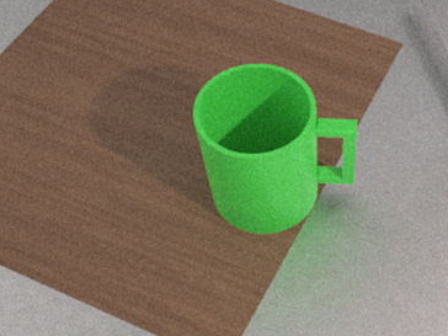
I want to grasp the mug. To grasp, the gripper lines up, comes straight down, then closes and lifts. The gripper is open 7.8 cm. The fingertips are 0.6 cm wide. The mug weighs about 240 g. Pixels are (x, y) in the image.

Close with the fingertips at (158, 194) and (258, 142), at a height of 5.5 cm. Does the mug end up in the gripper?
Yes.
